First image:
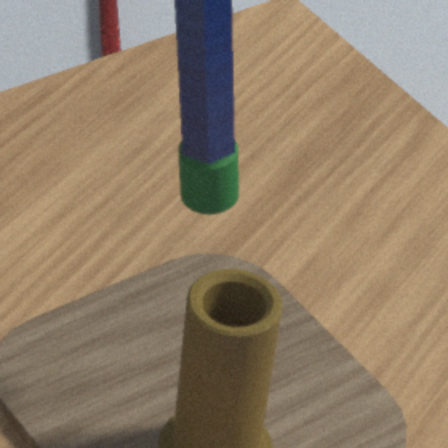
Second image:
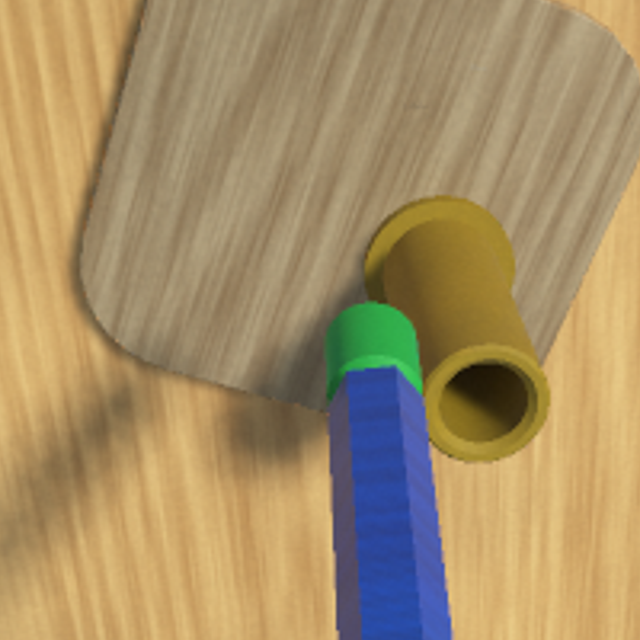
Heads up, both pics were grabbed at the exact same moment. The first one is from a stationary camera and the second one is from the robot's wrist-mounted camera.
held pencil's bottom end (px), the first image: (209, 199)
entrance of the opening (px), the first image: (235, 299)
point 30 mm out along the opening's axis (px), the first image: (258, 122)
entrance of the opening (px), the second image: (485, 407)
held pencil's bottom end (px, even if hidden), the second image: (370, 336)
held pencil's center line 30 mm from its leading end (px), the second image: (388, 557)
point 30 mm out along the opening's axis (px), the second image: (547, 591)
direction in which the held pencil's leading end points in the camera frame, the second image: [-0.08, -0.68, 0.73]
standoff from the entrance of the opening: 4.4 mm
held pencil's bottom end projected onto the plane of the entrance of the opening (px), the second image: (365, 314)
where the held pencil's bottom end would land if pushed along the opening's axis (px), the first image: (207, 223)

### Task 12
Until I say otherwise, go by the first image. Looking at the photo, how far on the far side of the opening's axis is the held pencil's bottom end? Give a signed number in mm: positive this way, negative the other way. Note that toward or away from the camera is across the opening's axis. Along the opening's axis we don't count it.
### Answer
14.5

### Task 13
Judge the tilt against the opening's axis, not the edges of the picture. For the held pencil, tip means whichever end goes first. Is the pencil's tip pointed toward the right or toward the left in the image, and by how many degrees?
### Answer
Toward the right, 6°

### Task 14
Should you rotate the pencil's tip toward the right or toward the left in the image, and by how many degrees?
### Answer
Toward the left, 6°

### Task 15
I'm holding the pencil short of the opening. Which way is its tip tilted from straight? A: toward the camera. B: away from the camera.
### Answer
B

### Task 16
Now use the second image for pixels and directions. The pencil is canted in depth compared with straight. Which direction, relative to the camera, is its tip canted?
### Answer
Toward the camera

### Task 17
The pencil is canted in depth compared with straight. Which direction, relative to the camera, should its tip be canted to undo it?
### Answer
Away from the camera
